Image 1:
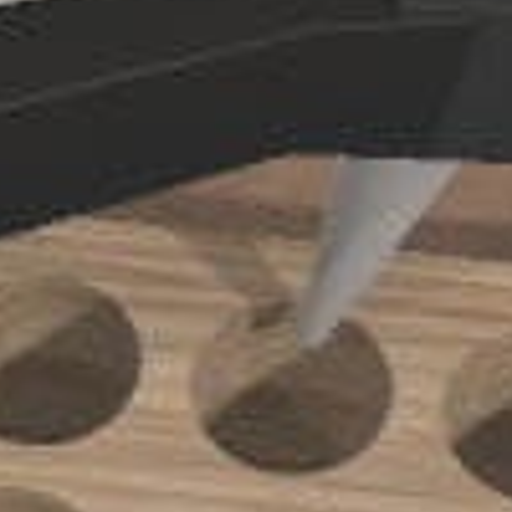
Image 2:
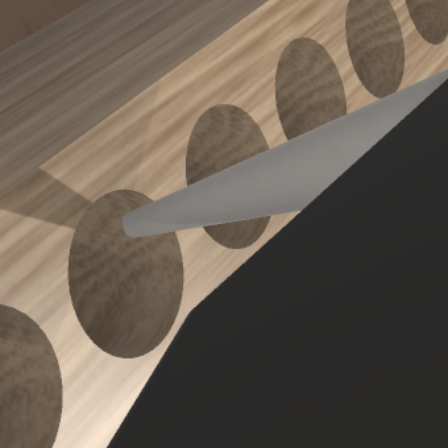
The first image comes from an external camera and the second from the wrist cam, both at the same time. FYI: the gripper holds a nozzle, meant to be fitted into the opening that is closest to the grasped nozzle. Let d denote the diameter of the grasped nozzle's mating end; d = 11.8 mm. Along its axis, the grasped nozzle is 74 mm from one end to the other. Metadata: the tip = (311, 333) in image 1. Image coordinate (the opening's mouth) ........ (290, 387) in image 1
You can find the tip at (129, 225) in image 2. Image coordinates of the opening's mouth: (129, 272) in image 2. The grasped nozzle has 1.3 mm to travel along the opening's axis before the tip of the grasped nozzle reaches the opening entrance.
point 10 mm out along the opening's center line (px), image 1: (295, 317)
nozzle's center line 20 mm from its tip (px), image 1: (382, 182)
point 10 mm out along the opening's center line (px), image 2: (218, 261)
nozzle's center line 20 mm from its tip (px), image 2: (325, 166)
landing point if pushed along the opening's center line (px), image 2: (118, 227)
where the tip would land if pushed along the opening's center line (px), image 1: (310, 342)
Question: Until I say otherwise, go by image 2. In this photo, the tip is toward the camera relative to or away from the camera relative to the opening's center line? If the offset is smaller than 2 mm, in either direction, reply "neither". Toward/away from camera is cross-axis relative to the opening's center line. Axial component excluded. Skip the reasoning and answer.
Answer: neither
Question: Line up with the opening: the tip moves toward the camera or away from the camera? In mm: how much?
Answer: away, 1 mm
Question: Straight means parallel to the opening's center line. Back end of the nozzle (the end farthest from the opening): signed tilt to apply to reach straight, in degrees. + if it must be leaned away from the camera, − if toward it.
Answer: -10.1°
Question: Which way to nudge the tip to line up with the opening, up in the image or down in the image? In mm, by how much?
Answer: down, 4 mm
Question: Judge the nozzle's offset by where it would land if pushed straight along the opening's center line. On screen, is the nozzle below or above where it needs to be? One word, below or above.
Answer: above
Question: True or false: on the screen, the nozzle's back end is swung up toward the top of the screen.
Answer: True
